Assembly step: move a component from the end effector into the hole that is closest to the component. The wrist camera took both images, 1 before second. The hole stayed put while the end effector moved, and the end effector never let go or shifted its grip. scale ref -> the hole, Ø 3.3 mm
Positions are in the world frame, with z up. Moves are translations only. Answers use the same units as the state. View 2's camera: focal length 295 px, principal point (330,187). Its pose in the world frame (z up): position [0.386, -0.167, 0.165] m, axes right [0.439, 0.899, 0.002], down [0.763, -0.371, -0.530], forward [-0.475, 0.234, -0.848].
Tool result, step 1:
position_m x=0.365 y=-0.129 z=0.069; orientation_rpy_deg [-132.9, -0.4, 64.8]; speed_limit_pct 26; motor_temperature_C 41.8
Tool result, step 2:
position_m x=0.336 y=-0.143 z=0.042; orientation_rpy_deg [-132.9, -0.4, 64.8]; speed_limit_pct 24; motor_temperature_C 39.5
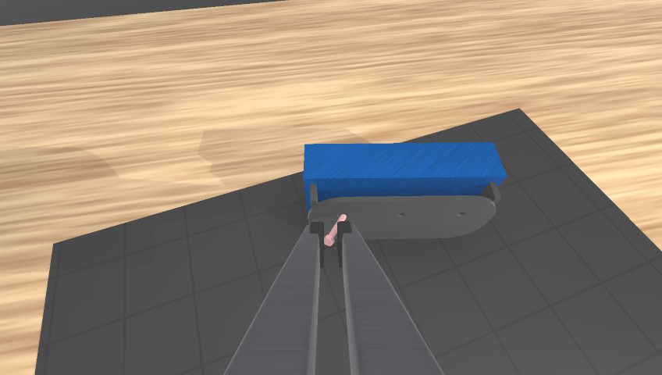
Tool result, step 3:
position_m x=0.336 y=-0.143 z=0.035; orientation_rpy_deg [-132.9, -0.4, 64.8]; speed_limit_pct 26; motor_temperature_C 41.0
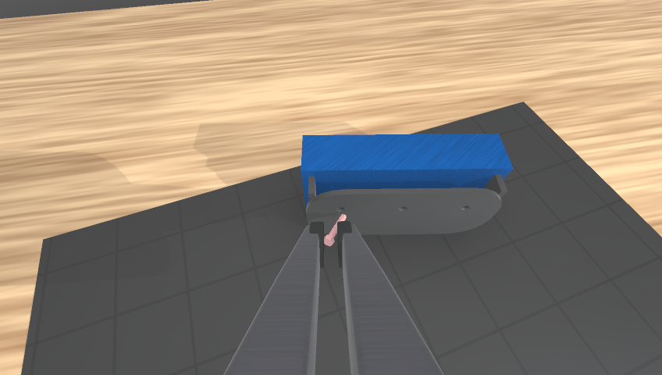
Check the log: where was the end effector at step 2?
x=0.336 y=-0.143 z=0.042
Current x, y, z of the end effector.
x=0.336 y=-0.143 z=0.035
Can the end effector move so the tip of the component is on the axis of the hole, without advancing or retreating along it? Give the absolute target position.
x=0.335 y=-0.144 z=0.037
